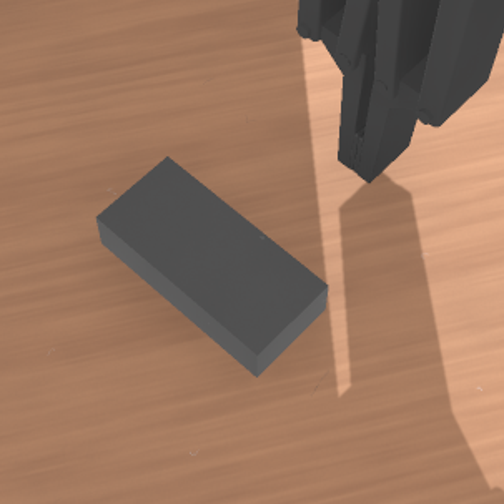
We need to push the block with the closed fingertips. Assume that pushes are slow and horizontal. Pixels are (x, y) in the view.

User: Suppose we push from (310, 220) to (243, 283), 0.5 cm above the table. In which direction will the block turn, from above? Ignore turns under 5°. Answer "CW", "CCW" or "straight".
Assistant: CW
